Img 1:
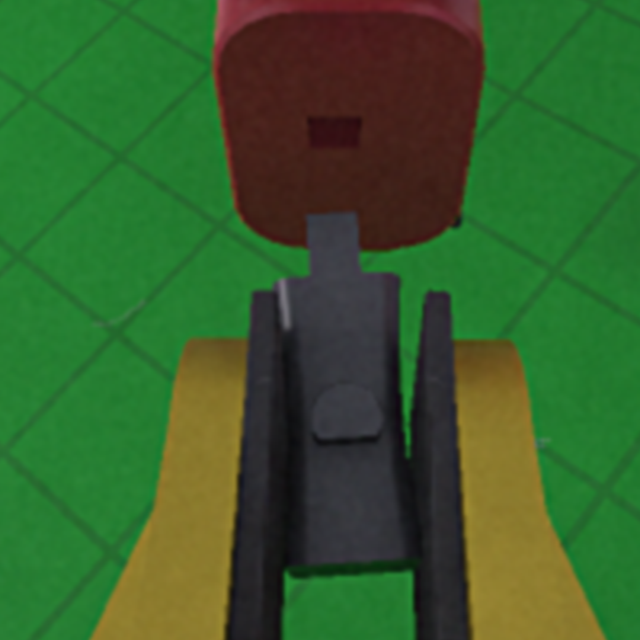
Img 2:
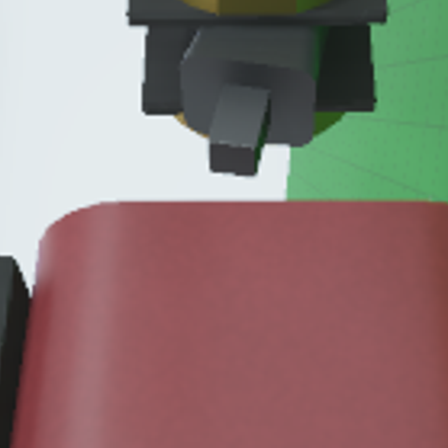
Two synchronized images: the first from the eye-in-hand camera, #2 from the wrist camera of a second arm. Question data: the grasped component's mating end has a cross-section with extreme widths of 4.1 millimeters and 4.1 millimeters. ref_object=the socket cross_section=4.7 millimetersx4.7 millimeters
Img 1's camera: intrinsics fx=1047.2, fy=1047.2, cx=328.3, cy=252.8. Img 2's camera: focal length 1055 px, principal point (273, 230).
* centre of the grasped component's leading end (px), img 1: (331, 222)
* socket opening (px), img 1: (334, 133)
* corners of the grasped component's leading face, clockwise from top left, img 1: (306, 214), (356, 211), (355, 230), (307, 233)
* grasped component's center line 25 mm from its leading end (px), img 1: (352, 529)
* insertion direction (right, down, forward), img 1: [0.02, -0.85, 0.53]
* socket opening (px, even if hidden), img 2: (244, 267)
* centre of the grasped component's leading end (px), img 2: (231, 160)
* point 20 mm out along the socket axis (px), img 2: (247, 75)
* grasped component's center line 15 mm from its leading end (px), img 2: (265, 40)
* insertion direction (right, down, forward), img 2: [0.00, 0.84, -0.54]
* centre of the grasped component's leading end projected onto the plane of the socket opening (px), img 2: (228, 267)
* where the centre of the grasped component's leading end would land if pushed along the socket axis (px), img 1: (333, 124)
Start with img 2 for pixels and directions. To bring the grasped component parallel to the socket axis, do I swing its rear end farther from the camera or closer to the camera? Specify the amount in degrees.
closer, 4°
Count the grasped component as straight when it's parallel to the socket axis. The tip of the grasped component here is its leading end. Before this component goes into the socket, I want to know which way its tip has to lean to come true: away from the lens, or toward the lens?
Away from the lens
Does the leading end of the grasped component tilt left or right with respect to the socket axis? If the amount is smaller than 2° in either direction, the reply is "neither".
left
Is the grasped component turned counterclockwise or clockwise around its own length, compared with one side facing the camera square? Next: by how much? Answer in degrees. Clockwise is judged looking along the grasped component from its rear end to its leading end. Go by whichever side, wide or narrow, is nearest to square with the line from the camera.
Unclear from this view: somewhere between 25° clockwise and 4° counterclockwise. A closer look or another angle would help.
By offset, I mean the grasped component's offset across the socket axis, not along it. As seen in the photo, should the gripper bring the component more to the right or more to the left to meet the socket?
It should bring it more to the right.
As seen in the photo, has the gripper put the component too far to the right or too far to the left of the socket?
It has put it too far to the left.
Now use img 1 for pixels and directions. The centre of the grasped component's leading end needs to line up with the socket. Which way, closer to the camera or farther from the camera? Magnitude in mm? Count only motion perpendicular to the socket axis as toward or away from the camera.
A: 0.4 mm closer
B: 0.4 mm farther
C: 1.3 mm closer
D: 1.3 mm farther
D
